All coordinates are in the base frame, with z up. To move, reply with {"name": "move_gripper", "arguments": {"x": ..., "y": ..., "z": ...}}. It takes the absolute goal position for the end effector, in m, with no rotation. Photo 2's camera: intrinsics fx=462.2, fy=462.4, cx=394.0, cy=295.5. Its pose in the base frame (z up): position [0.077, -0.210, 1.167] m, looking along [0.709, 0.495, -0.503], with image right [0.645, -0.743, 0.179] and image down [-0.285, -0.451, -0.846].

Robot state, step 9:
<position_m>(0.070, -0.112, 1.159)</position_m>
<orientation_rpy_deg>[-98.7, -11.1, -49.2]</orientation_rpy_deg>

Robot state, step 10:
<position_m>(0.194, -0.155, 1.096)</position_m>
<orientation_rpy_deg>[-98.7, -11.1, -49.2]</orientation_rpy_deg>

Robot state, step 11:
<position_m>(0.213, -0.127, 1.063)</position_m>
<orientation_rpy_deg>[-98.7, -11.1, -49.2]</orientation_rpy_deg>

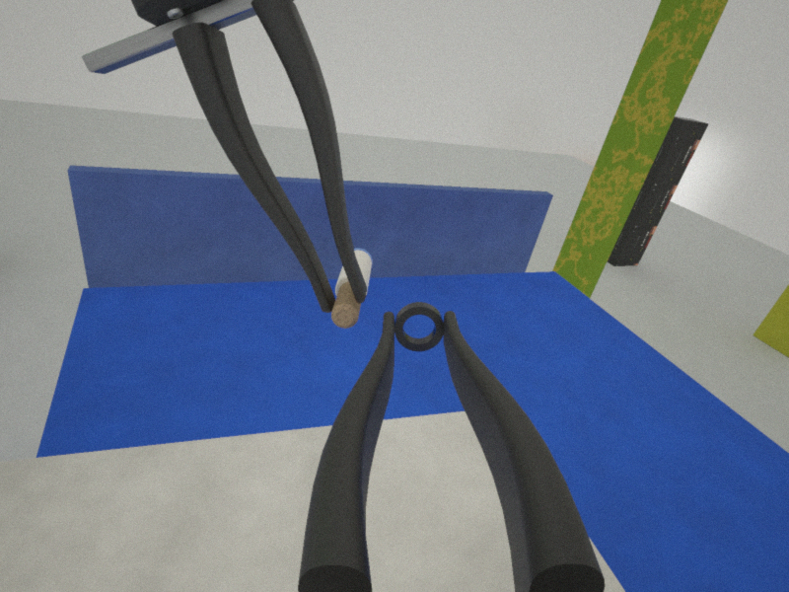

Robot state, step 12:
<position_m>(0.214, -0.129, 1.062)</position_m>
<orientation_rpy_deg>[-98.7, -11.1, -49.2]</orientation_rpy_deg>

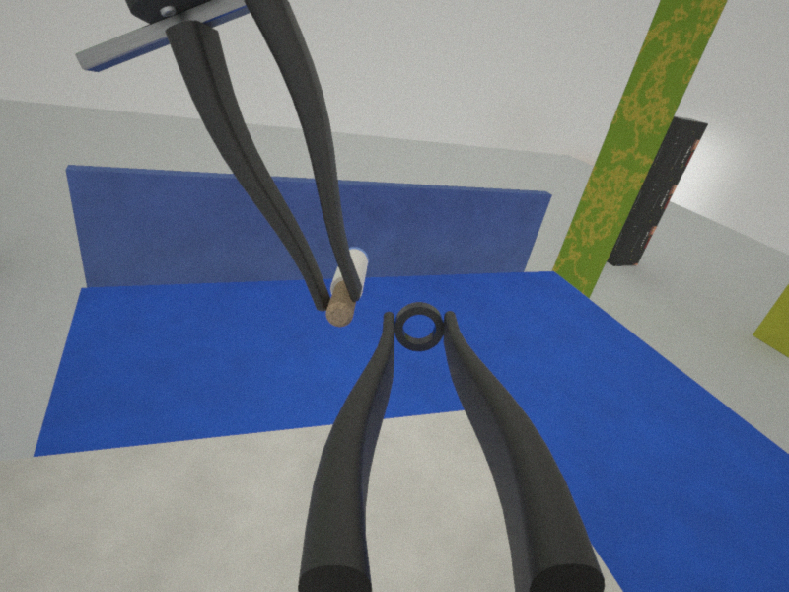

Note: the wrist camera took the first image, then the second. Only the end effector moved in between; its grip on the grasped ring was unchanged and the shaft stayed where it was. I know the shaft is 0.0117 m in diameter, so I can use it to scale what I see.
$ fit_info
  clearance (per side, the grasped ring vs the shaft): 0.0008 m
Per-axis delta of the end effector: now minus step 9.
(0.144, -0.017, -0.097)
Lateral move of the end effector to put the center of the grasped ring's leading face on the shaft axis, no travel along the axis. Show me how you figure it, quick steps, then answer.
Now at (0.214, -0.129, 1.062)
Move by (-0.022, 0.025, -0.005)
x: 0.214 - 0.022 = 0.192
y: -0.129 + 0.025 = -0.104
z: 1.062 - 0.005 = 1.057
So: {"name": "move_gripper", "arguments": {"x": 0.192, "y": -0.104, "z": 1.057}}
